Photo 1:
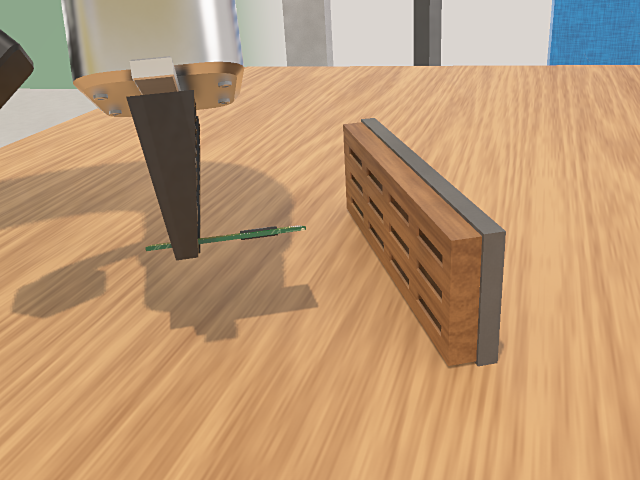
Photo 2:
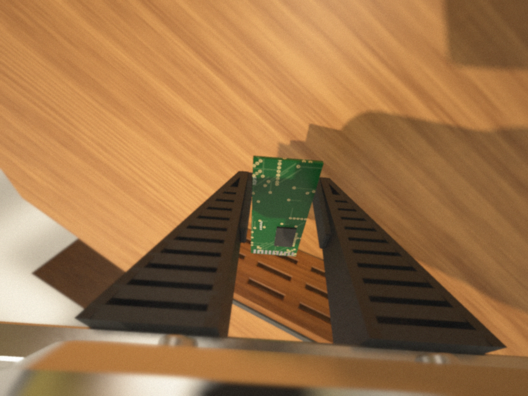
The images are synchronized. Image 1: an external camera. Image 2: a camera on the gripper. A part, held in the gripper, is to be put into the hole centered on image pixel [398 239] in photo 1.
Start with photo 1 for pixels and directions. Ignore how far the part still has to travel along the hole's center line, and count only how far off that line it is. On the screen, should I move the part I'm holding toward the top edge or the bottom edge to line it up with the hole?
bottom
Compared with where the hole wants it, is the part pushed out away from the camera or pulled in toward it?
Pulled in
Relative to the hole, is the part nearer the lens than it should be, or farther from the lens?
Nearer
